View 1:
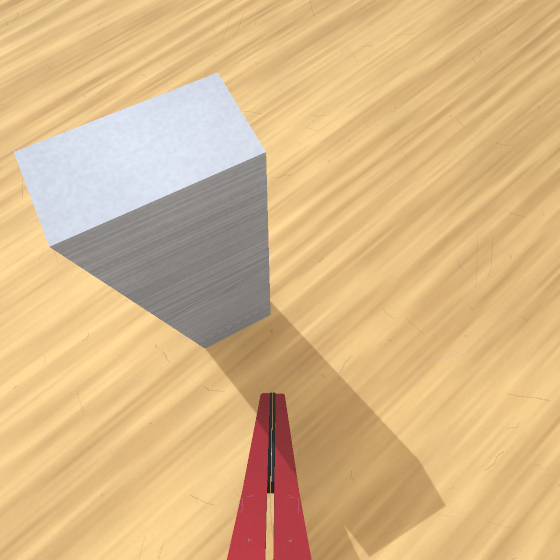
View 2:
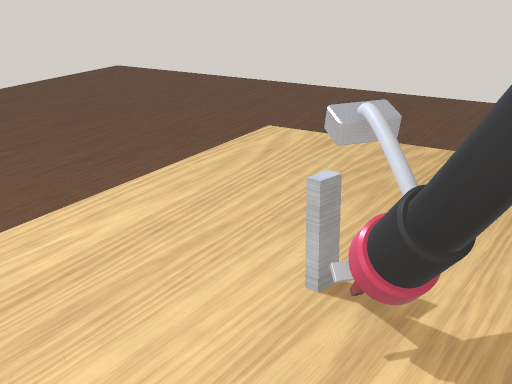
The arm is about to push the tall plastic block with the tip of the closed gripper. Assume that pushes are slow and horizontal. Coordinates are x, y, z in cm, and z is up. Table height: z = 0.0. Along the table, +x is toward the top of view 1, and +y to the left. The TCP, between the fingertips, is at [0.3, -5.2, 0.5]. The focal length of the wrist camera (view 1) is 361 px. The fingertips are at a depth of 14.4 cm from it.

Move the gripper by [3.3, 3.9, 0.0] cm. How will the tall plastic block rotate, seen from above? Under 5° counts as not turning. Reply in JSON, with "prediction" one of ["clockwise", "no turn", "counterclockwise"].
{"prediction": "clockwise"}

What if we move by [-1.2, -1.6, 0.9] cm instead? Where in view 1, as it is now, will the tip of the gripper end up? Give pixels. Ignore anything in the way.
[315, 433]
